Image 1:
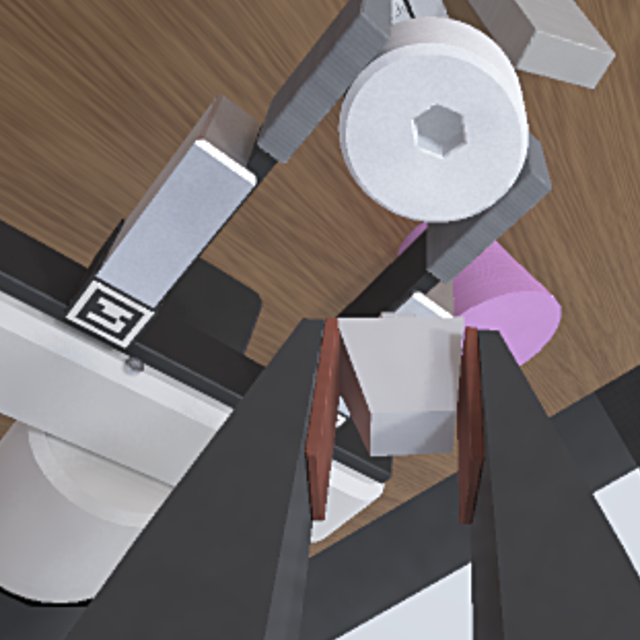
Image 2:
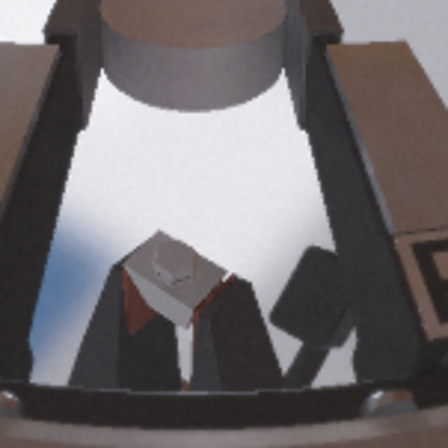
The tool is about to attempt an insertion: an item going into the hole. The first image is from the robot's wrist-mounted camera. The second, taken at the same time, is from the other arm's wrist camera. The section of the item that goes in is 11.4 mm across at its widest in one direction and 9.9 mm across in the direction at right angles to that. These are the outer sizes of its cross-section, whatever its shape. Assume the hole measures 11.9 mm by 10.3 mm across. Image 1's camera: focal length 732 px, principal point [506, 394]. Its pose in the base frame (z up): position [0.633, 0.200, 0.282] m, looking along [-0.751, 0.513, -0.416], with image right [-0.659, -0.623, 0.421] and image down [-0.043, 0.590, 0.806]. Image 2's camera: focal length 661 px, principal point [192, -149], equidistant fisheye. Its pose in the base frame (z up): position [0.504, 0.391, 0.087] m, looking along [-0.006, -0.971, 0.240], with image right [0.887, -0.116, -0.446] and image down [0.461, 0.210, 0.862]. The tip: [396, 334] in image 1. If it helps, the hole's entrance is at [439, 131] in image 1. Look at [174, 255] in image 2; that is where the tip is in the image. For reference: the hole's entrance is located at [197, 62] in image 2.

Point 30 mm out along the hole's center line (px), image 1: [440, 207]
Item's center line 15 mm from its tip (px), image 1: [404, 381]
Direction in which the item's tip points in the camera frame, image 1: [-0.20, -0.59, 0.78]
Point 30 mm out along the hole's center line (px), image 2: [196, 162]
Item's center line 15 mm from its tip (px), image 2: [176, 284]
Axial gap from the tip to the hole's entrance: 46.5 mm
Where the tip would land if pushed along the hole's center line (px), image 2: [173, 103]
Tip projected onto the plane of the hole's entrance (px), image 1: [403, 200]
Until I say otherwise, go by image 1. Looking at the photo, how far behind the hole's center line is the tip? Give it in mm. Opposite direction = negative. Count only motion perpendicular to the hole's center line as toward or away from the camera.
17.1
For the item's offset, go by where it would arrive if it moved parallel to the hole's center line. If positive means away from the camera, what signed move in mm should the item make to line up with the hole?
-17.1 mm
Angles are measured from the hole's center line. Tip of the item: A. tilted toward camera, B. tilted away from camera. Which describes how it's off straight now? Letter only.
B
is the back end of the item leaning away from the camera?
no
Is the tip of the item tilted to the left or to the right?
The tip is tilted to the left.
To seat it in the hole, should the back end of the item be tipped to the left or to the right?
left
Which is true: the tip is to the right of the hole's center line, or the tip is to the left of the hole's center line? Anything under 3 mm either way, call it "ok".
Left
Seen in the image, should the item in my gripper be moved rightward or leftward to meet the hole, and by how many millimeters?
Rightward, 7.6 mm
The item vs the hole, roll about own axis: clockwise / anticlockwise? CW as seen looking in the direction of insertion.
Anticlockwise
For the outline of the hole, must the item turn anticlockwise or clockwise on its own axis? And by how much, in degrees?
18° clockwise
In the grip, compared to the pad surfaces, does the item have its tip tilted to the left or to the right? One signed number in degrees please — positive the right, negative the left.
-7
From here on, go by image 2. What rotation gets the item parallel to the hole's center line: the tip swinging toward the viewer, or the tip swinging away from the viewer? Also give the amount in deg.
11° away
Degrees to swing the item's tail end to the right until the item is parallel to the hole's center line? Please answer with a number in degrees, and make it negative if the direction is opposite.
-1
